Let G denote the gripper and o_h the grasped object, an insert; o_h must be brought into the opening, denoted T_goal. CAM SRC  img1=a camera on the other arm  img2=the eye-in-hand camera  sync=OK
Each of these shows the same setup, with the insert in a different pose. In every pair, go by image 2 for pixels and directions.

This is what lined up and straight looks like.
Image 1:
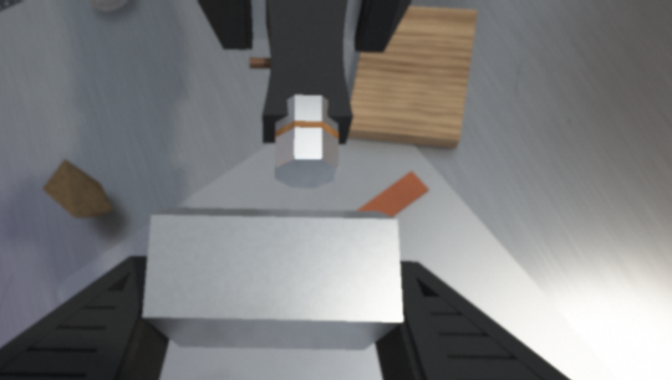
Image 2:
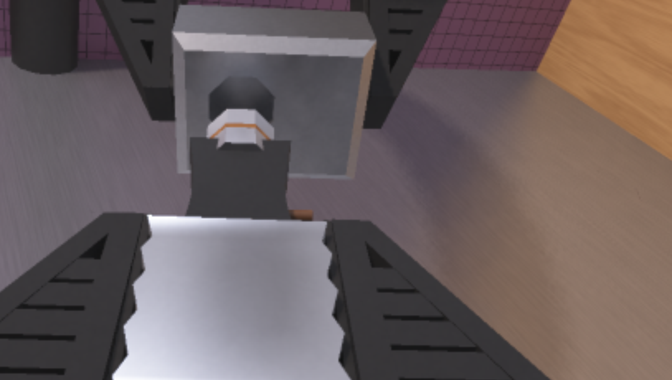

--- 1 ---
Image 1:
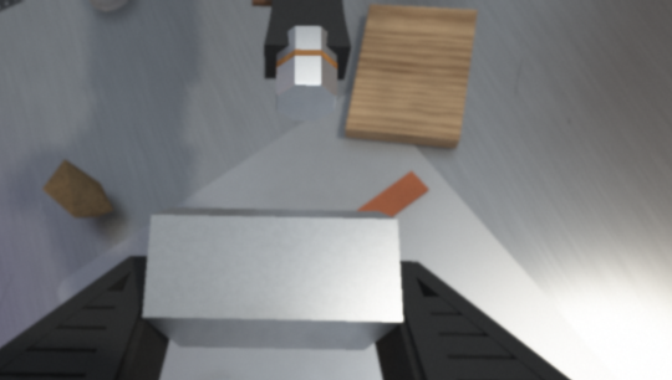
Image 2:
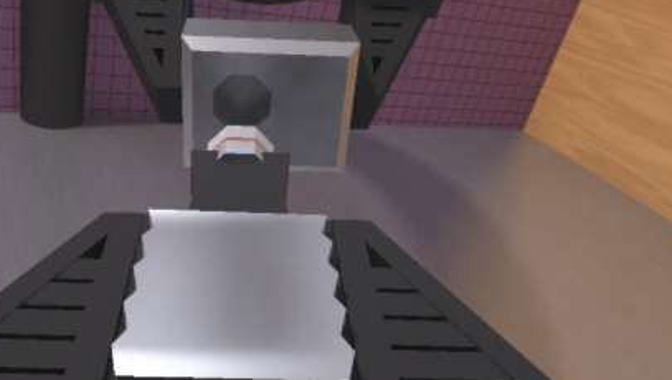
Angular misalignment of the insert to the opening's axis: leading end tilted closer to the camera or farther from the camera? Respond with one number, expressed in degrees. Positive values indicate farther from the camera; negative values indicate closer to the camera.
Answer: 0
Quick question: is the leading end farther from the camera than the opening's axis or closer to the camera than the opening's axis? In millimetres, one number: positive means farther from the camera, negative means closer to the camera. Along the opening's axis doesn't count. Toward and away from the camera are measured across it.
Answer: +0.1
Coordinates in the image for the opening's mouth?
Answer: (241, 103)
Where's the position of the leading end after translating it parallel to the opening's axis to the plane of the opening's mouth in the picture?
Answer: (241, 104)
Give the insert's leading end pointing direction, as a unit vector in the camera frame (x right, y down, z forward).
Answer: [0.00, -0.55, 0.83]
